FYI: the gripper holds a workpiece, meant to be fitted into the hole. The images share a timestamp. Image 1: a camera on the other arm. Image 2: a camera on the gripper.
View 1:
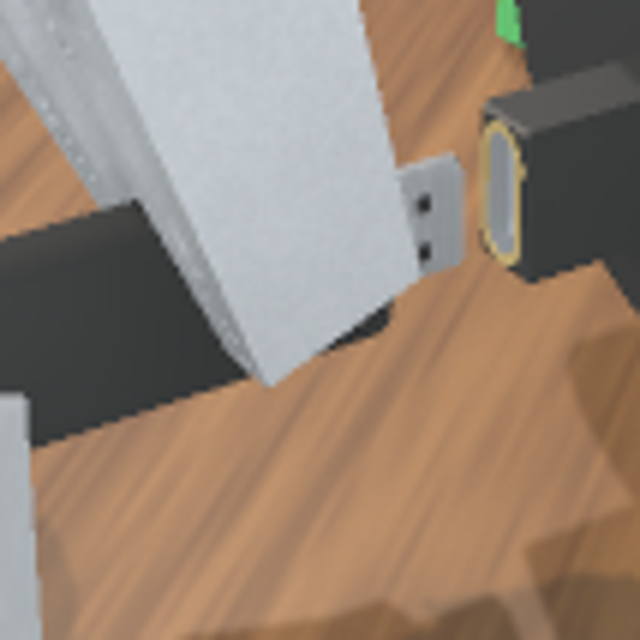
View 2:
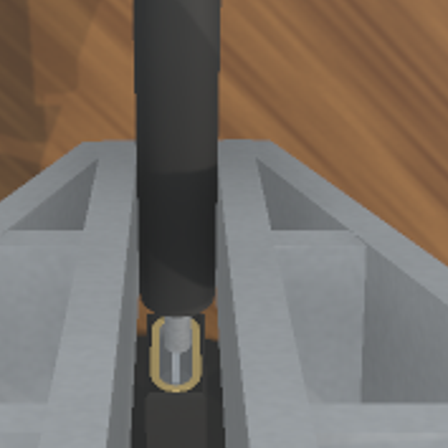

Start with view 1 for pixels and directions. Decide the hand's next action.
It's lined up and straight, so slide it straight in.
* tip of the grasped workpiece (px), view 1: (455, 208)
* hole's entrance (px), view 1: (501, 194)
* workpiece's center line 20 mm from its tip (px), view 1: (195, 289)
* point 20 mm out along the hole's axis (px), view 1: (246, 273)
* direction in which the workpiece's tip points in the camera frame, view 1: [0.83, -0.31, 0.46]
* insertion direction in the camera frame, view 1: [0.83, -0.31, 0.46]
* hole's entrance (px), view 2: (175, 352)
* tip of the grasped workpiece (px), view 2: (177, 324)
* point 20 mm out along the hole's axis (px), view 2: (175, 192)
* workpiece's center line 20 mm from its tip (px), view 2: (177, 158)
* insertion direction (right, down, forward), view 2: [0.02, 0.78, 0.63]
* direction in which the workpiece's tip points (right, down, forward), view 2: [0.02, 0.78, 0.63]
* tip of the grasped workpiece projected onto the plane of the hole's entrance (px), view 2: (177, 351)
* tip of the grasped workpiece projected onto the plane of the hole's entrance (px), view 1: (500, 194)
